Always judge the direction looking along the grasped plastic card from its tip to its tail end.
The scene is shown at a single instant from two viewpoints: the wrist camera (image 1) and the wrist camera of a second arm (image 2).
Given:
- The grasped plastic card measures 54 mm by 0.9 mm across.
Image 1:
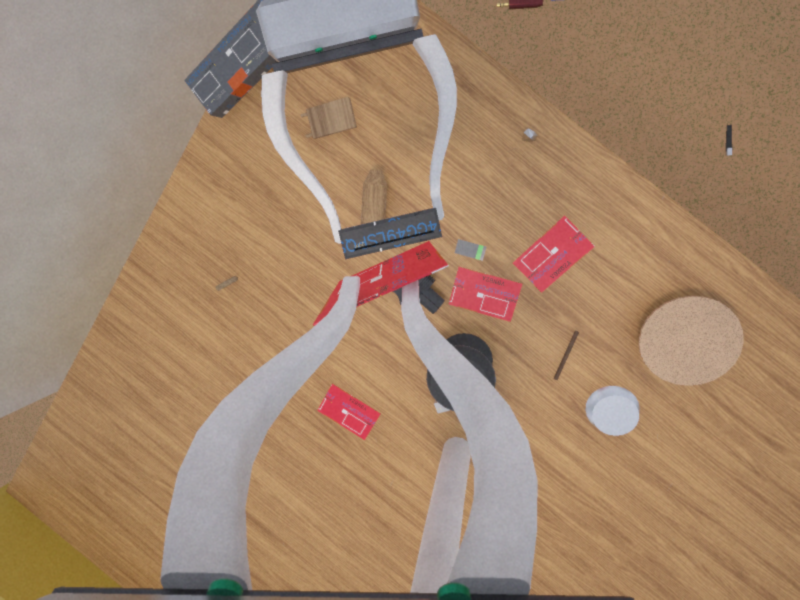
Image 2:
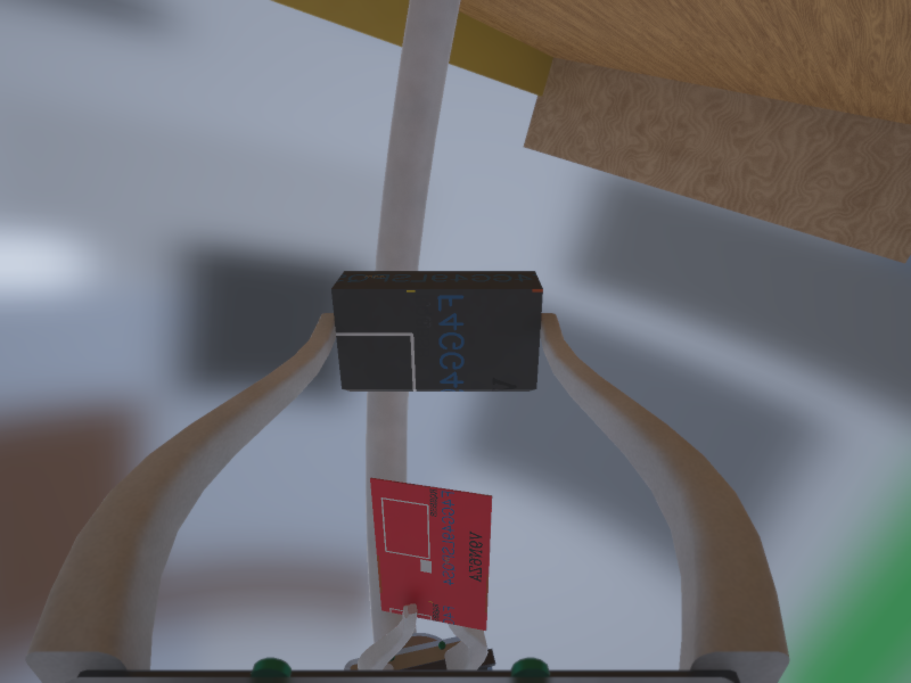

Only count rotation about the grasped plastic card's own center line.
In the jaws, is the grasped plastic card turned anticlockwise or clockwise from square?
Clockwise
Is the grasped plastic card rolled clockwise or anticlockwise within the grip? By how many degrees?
Clockwise, 26°
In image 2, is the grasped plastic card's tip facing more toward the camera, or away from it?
Toward
